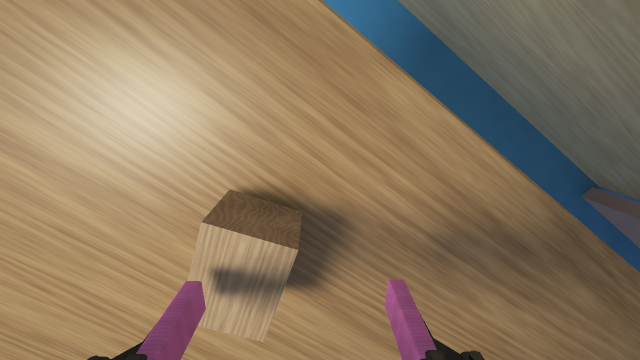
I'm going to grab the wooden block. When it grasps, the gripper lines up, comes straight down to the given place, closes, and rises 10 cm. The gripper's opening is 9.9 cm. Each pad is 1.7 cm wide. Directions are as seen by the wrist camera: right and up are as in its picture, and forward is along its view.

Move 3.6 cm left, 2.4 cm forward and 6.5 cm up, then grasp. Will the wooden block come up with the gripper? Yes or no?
No
